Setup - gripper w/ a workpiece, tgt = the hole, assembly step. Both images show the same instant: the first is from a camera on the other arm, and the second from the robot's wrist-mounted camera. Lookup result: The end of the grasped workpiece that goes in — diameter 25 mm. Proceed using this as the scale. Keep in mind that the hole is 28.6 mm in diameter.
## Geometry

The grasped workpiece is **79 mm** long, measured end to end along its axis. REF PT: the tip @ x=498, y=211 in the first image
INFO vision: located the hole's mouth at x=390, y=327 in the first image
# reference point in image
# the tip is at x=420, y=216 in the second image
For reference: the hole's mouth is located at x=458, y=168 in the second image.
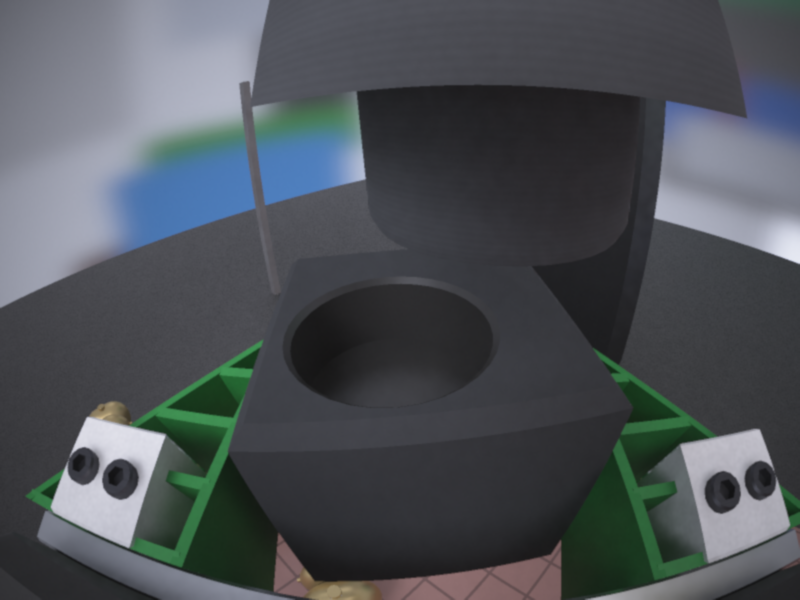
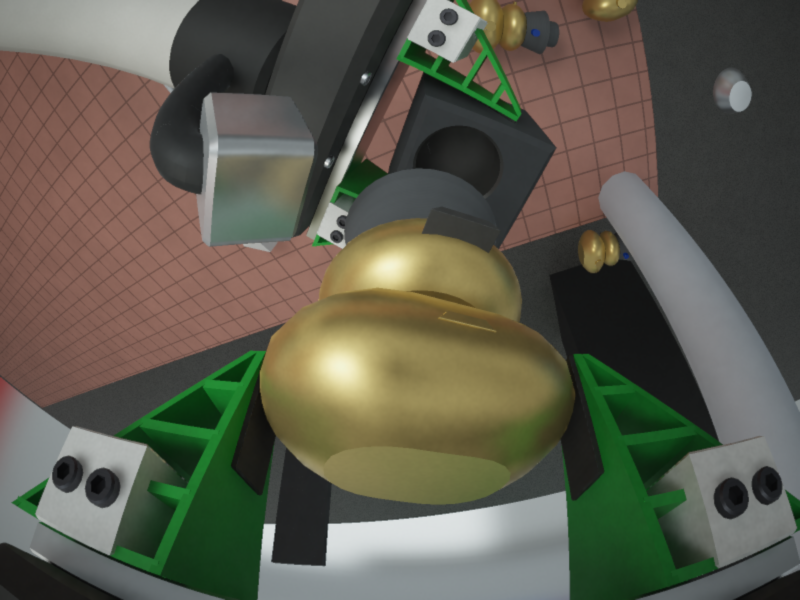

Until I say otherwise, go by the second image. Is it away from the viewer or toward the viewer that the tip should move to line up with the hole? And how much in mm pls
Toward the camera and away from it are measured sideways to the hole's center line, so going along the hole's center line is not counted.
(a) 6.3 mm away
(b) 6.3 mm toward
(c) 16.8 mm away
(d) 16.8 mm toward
b
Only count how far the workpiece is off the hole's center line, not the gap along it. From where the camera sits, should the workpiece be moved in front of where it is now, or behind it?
in front
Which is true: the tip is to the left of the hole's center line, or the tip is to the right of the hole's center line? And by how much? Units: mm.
13.3 mm left
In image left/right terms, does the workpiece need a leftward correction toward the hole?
No
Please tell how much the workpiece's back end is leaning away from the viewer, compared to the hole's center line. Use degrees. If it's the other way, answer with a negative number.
-1
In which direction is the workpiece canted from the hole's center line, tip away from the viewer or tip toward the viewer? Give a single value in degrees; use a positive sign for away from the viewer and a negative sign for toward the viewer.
1
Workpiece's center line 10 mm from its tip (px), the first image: x=498, y=109
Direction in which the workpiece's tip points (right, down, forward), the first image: [0.07, 0.85, 0.52]
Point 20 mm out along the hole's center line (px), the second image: x=464, y=196
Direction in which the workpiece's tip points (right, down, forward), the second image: [0.04, -0.67, 0.74]
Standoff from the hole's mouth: 19.0 mm
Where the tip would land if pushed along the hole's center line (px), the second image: x=420, y=188
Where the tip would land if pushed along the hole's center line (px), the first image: x=487, y=362
